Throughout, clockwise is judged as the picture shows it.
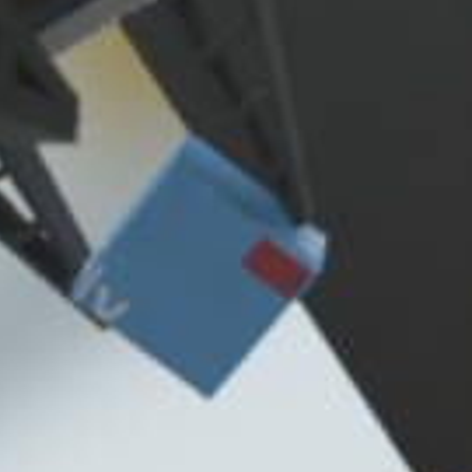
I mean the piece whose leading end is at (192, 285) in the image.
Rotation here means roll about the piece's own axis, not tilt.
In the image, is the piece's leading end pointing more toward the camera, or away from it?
toward
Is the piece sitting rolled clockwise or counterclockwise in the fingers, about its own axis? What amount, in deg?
22° counterclockwise
